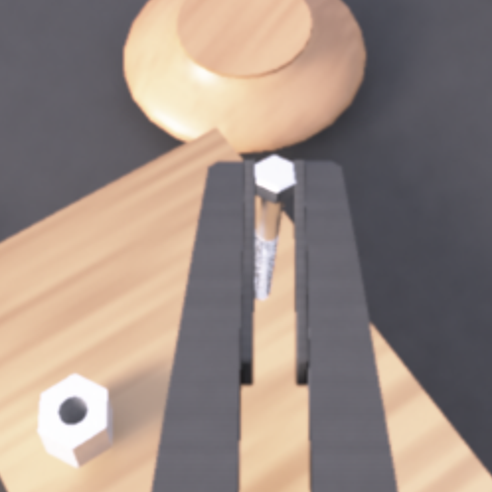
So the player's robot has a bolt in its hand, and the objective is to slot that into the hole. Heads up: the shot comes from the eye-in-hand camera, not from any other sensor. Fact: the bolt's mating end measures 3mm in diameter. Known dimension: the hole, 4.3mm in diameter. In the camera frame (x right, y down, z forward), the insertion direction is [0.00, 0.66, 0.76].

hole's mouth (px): [73, 410]
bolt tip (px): [259, 290]
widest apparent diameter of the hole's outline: 33 px
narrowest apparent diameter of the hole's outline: 29 px
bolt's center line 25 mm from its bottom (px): [274, 183]
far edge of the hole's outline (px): [71, 395]
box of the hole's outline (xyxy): [57, 395, 88, 426]
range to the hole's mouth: 16.1 cm
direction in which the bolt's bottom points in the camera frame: [-0.08, 0.69, 0.72]
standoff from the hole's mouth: 11.5 mm
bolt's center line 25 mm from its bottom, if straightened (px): [257, 192]
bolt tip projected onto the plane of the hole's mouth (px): [260, 328]
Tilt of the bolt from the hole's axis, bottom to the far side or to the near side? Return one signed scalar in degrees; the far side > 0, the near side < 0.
-2
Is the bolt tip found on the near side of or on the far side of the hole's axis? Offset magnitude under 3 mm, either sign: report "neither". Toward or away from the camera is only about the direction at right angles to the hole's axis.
far side
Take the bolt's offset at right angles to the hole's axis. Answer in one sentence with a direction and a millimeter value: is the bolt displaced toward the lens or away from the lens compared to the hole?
It is displaced 6.0 mm away from the lens.
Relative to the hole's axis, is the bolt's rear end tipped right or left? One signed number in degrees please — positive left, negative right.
-5
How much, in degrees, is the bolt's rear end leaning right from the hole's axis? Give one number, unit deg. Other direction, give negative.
5
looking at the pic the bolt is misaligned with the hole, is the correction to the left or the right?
to the left
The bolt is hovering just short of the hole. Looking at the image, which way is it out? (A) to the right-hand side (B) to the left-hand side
A
